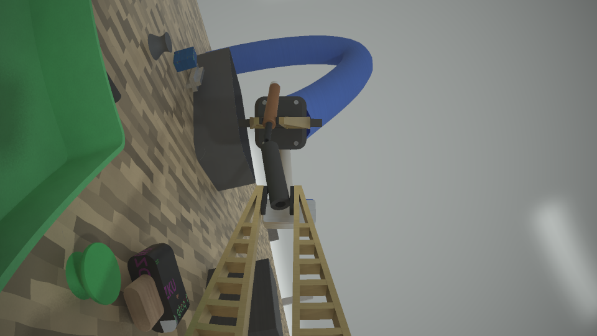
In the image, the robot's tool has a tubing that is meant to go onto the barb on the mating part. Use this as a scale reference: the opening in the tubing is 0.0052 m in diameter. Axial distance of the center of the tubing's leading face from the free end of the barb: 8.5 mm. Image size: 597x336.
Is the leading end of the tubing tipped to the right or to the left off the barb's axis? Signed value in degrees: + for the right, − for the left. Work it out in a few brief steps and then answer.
Leading end at (269, 147)
30 mm back along its center line: (277, 188)
If it were straight, that would be at (264, 182)
The difference has a component of 13.3 px to the right
At about 1.98 px/mm, that's 13.3 / 1.98 = 6.7 mm
Its back end leans asin(6.7 / 30) = 13° that way, so its leading end points to the left
Answer: -13
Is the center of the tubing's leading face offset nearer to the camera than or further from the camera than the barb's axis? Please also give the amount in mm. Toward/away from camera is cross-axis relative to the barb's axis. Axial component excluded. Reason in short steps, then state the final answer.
Leading end at (269, 147), barb at (266, 140)
Gap along the axis ≈ 8.5 mm
Pushed straight on, it lands at (270, 138)
Its miss has a component of 2.4 px nearer to the camera
Scale that way ≈ 1.37 px/mm
Offset = 2.4 / 1.37 = 1.8 mm
Answer: nearer, 1.8 mm
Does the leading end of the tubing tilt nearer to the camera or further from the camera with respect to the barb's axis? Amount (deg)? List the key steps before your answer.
Leading end at (269, 147)
30 mm back along its center line: (277, 188)
If it were straight, that would be at (264, 182)
The difference has a component of 5.4 px further from the camera
At about 1.44 px/mm, that's 5.4 / 1.44 = 3.8 mm
Its back end leans asin(3.8 / 30) = 7° that way, so its leading end points nearer to the camera
Answer: nearer, 7 degrees
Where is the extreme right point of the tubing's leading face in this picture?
(278, 147)
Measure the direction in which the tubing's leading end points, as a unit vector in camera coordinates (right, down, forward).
[-0.20, -0.74, 0.64]
